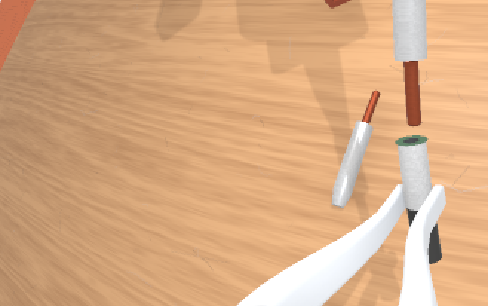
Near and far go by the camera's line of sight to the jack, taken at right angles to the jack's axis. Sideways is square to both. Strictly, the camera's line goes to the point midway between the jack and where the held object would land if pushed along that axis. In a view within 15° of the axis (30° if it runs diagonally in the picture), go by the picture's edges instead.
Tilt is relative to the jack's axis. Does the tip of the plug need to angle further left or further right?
Further right

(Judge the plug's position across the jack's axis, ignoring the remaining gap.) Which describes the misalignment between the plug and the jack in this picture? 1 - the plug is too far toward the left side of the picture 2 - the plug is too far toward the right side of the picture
2
